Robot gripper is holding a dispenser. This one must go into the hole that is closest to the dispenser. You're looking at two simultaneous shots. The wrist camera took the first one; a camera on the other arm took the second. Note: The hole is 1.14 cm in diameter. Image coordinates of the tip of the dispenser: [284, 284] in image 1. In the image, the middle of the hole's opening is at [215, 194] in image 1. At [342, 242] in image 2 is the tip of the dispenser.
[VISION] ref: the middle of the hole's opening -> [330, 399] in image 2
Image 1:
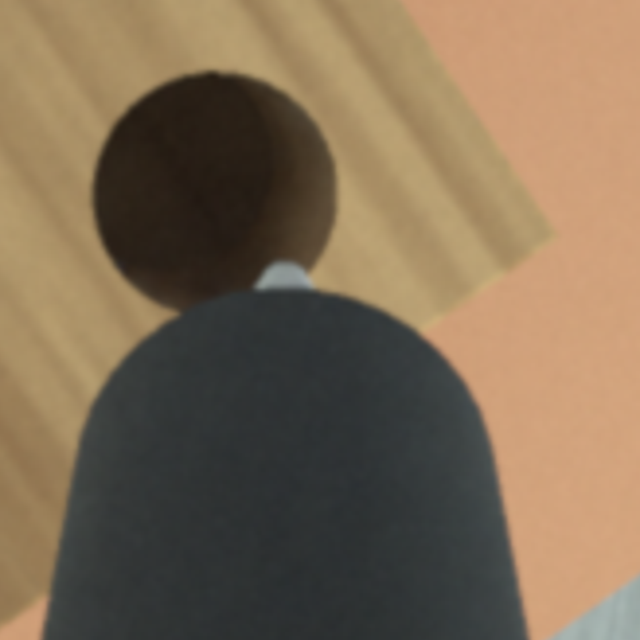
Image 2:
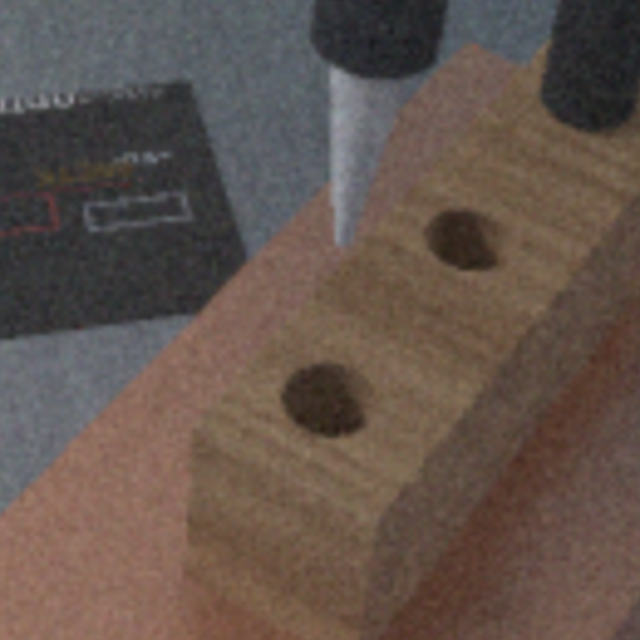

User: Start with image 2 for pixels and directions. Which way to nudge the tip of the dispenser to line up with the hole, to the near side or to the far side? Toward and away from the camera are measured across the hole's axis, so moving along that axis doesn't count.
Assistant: near side
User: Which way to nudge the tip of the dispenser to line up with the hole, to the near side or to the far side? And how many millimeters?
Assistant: near side, 1.5 mm
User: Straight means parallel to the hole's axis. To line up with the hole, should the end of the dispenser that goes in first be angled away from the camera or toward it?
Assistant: away
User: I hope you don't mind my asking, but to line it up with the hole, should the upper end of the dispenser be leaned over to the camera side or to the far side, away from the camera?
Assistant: Camera side
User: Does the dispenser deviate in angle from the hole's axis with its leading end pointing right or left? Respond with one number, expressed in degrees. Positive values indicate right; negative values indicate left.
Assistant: -2
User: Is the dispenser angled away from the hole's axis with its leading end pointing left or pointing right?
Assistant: left
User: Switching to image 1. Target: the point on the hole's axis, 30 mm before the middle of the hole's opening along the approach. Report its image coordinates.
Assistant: [306, 252]
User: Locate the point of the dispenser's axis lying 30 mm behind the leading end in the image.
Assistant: [284, 553]
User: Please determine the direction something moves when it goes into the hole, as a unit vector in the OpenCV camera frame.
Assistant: [-0.13, -0.05, 0.99]
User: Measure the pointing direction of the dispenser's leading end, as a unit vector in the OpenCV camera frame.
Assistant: [0.00, -0.22, 0.98]
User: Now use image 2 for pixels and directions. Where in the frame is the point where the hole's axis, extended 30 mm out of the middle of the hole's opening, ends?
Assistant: [353, 216]
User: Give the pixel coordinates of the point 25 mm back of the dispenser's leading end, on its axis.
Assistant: [375, 39]
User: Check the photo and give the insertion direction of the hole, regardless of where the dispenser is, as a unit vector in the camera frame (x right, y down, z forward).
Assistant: [-0.12, 0.71, 0.69]
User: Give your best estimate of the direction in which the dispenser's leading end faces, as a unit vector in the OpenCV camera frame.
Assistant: [-0.16, 0.84, 0.52]
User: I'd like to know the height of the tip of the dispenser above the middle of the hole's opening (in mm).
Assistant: 24.3 mm
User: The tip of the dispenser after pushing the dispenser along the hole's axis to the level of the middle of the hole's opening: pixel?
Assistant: [324, 388]
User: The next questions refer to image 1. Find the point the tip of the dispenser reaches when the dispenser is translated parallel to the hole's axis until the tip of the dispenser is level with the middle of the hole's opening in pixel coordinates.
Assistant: [215, 232]
